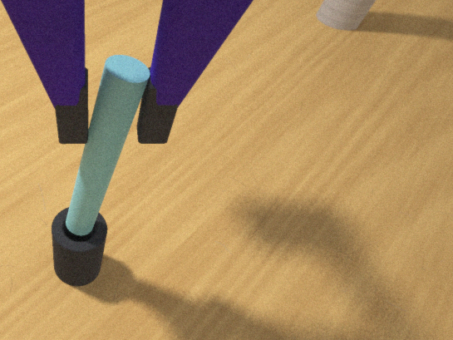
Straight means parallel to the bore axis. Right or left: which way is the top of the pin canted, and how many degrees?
Right, 8 degrees
